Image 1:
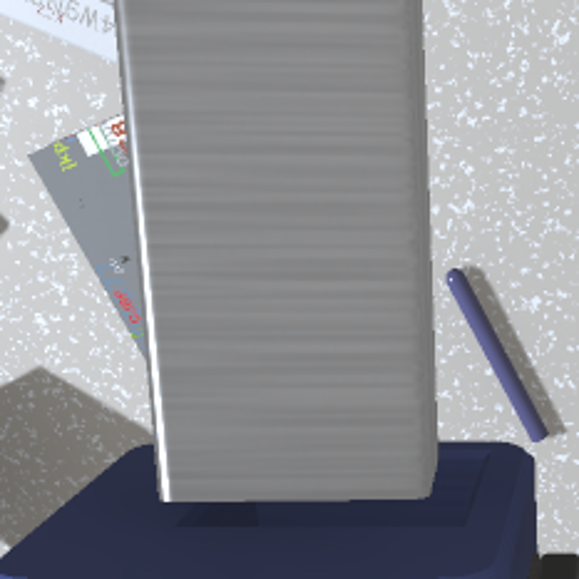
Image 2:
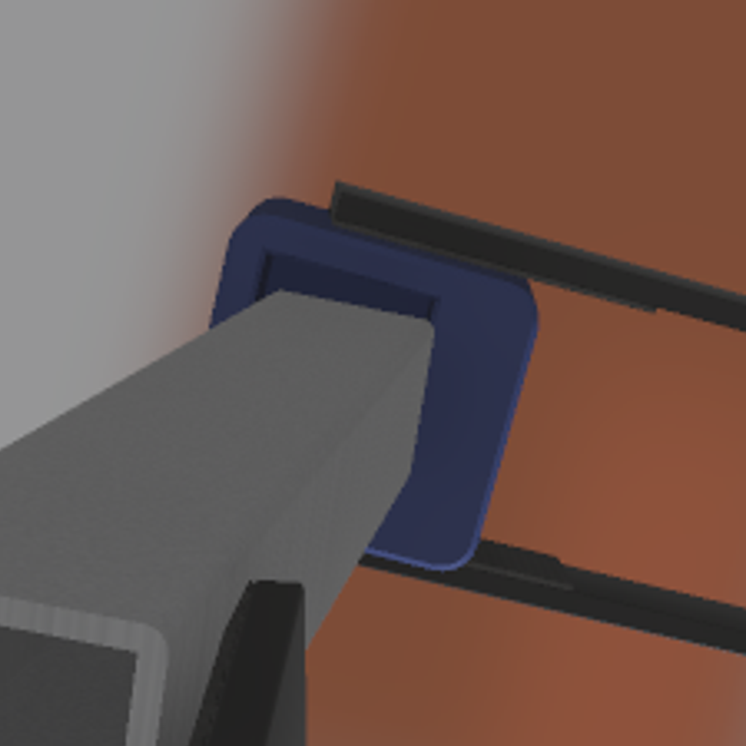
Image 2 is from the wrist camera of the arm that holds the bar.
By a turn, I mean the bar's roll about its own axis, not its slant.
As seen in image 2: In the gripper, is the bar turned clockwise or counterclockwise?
Clockwise
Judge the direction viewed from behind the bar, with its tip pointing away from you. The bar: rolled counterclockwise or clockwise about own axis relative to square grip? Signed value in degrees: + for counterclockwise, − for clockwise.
-9
